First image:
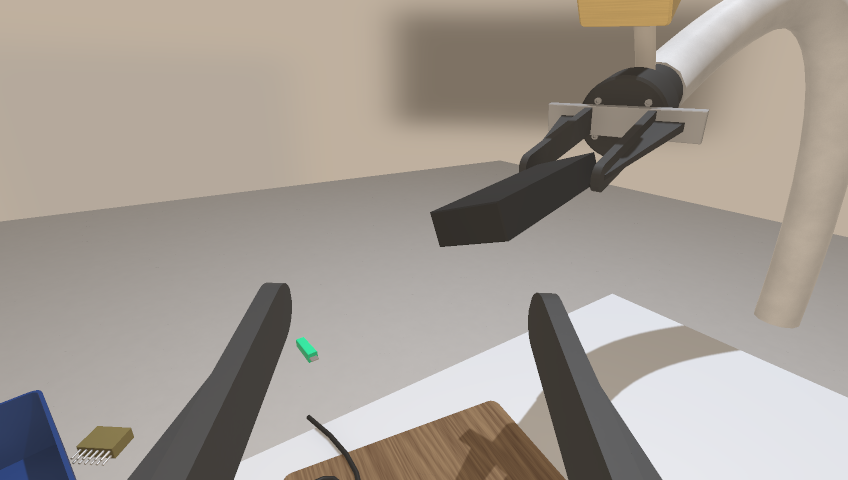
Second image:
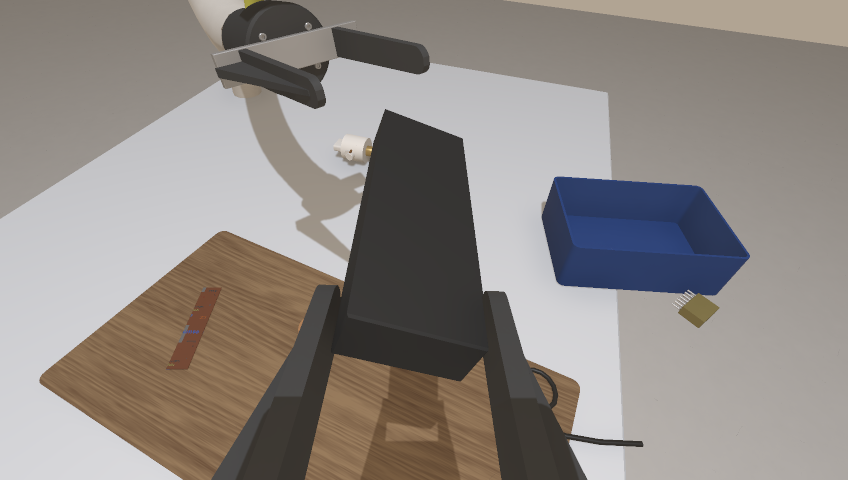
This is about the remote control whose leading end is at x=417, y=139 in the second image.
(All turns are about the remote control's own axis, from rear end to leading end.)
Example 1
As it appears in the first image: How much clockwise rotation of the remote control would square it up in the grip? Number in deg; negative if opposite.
19
